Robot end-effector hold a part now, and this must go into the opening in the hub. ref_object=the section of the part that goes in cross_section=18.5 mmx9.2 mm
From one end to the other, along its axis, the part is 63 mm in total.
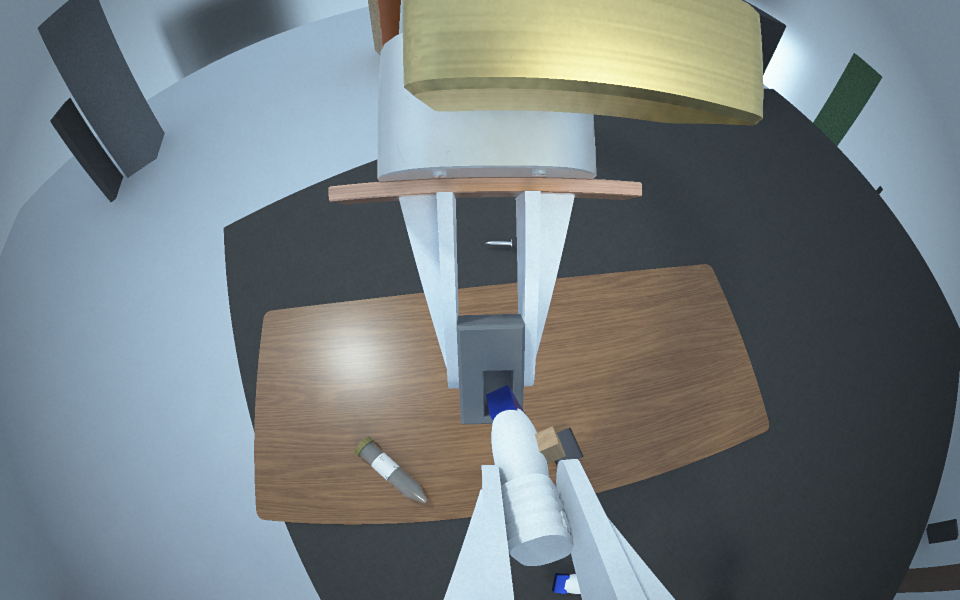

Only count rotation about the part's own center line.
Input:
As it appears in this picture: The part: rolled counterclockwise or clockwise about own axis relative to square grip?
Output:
Counterclockwise
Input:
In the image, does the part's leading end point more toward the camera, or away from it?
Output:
Away
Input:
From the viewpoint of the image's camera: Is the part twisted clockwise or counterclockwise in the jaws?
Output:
Counterclockwise
